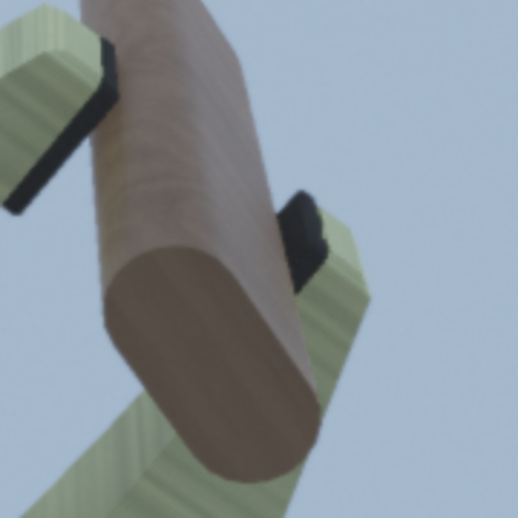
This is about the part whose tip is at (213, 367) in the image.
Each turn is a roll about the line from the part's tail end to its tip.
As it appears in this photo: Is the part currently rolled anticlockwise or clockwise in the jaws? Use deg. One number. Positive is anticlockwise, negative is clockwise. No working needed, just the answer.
-18
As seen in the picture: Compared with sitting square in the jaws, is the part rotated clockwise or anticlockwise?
Clockwise
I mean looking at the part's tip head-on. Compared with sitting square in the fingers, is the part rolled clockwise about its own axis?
Yes
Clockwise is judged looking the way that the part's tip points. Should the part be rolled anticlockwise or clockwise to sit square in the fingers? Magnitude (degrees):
18° clockwise
